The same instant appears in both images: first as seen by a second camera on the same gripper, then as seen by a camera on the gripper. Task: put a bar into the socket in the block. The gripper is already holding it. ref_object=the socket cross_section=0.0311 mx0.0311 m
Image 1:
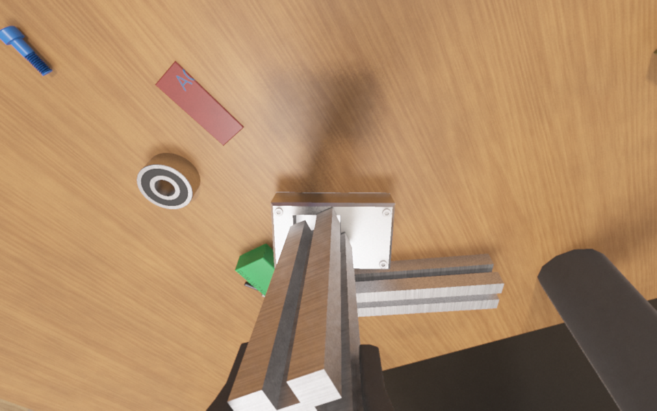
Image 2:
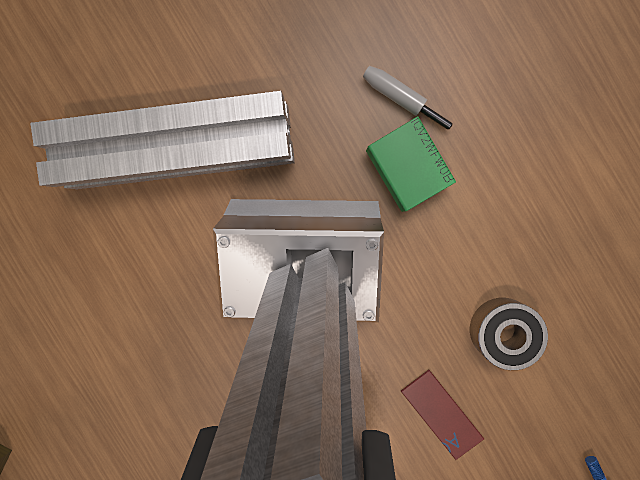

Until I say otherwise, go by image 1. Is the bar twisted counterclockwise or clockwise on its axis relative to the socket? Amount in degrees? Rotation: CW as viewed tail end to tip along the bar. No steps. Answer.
counterclockwise, 26°
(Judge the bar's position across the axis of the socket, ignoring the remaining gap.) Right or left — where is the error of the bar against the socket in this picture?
Right
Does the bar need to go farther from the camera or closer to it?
Farther from the camera, by 2 mm.
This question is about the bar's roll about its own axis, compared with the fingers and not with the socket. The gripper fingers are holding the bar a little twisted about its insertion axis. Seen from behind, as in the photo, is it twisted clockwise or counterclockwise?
Counterclockwise
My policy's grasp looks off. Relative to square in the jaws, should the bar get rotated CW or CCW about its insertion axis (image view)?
CW
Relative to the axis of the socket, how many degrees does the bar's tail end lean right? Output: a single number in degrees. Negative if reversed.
-1
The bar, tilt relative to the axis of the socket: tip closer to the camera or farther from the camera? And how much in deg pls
closer, 1°
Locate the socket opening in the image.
(316, 237)
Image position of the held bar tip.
(321, 236)
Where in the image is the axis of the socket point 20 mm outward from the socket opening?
(315, 251)
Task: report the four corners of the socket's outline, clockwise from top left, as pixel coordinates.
(292, 215), (340, 215), (340, 258), (293, 258)
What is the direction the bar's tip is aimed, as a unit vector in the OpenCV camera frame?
[0.03, -0.35, 0.94]
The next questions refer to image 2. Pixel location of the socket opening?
(319, 280)
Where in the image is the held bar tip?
(312, 287)
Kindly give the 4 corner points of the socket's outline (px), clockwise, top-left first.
(286, 249), (353, 250), (351, 309), (287, 308)
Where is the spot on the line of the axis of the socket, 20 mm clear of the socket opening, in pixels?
(317, 300)
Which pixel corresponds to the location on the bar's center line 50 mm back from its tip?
(306, 348)
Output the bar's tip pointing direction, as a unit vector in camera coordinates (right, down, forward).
[0.03, -0.35, 0.94]
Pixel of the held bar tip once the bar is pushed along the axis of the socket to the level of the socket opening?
(313, 284)
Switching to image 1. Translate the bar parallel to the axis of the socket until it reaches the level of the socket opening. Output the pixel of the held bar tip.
(321, 234)
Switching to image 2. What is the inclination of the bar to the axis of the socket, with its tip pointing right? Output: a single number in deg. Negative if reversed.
-1
